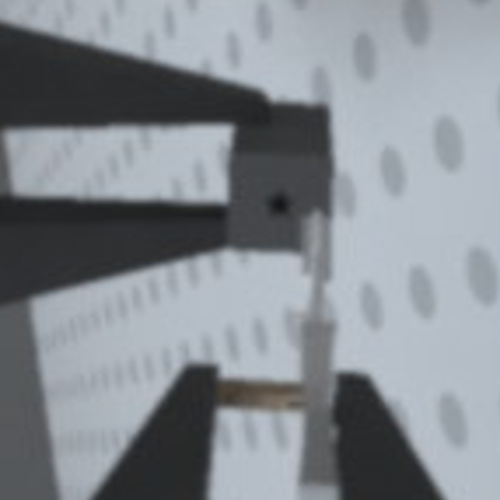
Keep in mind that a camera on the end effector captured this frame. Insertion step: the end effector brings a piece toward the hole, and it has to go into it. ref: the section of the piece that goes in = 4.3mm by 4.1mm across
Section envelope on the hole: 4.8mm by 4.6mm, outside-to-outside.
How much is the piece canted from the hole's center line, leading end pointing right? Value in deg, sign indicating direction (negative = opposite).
1
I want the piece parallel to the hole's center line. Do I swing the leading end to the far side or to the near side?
far side
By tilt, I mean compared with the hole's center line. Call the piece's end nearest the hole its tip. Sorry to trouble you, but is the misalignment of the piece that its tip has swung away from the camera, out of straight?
No
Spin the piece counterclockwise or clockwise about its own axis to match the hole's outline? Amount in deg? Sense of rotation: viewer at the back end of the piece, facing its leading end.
Hard to tell from this view: probably between 17° clockwise and 16° counterclockwise. A closer look or another angle would help.
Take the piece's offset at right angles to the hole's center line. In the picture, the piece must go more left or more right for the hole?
More left
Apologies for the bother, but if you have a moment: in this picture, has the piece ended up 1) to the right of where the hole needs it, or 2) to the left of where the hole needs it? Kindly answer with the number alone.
1
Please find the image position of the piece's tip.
(316, 221)
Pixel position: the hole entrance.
(280, 204)
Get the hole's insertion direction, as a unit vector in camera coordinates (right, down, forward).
[0.10, -0.28, 0.96]
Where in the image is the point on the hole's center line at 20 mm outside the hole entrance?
(278, 265)
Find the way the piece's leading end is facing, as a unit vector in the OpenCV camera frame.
[0.11, -0.44, 0.89]
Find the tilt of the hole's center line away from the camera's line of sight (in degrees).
25
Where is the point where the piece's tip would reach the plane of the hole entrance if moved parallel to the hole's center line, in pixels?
(316, 200)
